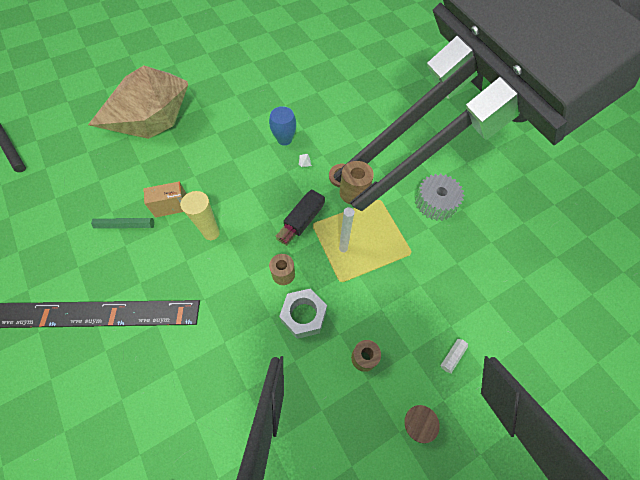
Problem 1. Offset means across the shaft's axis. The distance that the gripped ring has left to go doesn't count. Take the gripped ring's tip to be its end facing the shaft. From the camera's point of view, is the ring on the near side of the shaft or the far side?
The far side.
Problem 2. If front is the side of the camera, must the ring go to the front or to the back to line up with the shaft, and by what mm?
To the front, 1.3 mm.
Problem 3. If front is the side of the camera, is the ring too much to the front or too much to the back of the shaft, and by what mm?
Too much to the back, 1.3 mm.
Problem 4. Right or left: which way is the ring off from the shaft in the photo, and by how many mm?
Right, 1.4 mm
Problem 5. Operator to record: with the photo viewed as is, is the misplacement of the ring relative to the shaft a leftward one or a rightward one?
Rightward
